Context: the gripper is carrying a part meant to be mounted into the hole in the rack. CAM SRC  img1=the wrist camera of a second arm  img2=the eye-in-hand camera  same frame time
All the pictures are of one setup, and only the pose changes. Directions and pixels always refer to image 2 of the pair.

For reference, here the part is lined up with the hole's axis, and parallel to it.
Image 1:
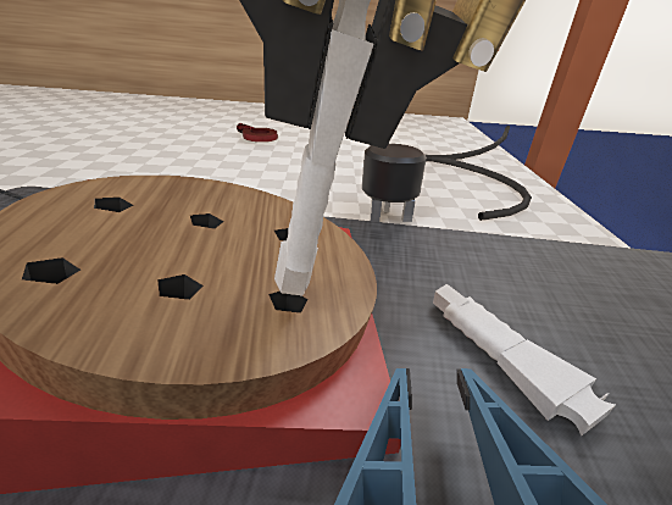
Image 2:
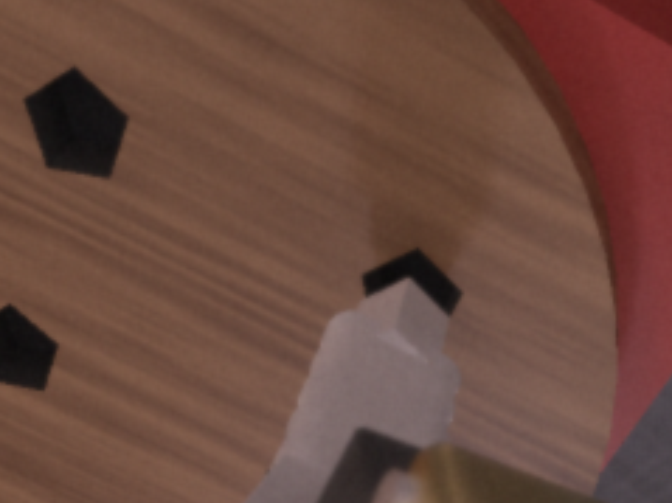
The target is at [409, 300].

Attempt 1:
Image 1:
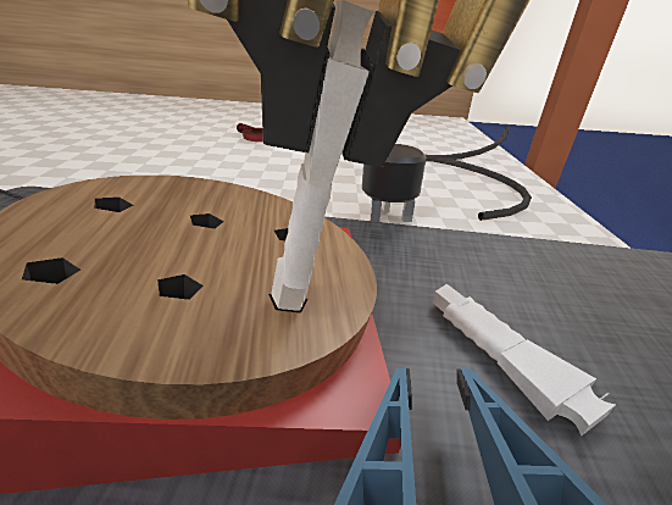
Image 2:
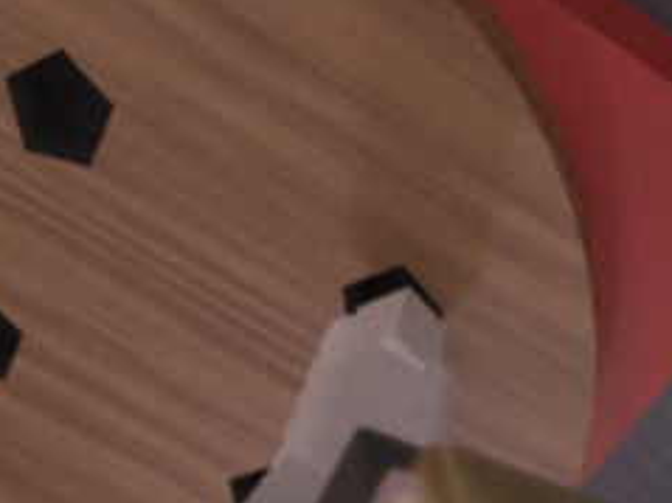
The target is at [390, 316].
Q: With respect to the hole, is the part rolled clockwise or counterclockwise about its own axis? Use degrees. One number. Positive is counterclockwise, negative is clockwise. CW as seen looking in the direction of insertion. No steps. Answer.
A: 2

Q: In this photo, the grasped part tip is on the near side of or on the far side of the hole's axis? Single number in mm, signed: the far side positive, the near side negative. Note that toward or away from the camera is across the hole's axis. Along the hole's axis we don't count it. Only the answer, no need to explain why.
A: 0.6

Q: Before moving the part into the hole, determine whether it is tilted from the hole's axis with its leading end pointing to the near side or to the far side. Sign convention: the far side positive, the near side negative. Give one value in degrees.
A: 0

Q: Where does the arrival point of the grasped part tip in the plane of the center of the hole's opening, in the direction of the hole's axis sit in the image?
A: [401, 325]

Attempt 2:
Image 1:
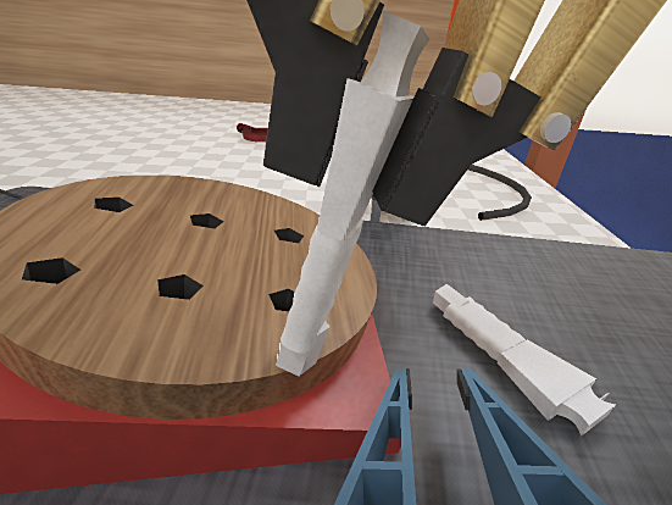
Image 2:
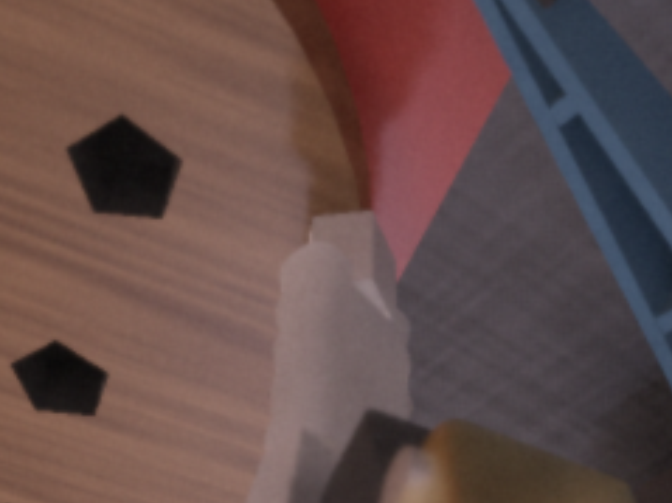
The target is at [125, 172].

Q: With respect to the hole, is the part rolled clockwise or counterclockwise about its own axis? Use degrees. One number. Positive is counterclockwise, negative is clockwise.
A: -24

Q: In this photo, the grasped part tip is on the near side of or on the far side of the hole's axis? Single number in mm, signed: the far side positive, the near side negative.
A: 3.9

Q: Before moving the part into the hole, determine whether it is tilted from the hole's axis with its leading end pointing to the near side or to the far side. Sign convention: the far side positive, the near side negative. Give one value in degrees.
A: 3

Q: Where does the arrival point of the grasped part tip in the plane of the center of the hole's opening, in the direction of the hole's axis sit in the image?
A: [347, 246]
